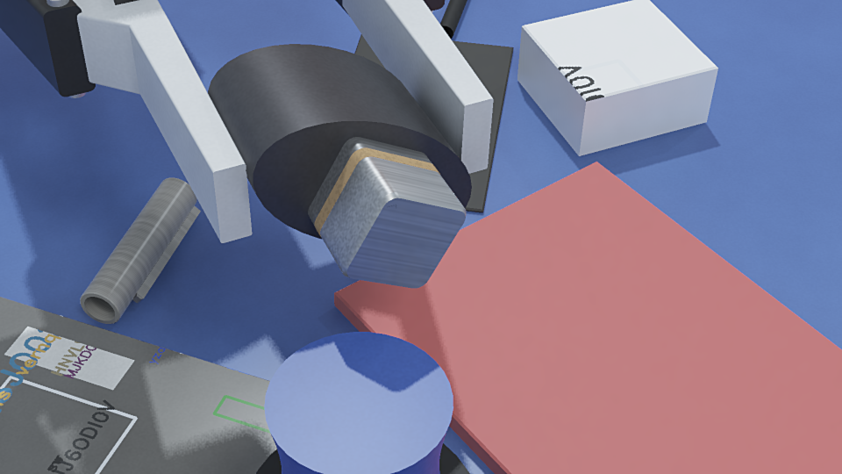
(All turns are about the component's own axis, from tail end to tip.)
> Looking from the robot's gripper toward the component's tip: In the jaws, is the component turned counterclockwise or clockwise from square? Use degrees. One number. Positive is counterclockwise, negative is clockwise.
+31
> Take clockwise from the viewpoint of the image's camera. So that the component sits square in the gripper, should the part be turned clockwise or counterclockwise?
Counterclockwise
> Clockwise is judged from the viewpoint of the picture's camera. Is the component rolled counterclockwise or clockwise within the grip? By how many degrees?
Clockwise, 31°
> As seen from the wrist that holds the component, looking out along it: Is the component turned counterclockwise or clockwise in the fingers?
Counterclockwise
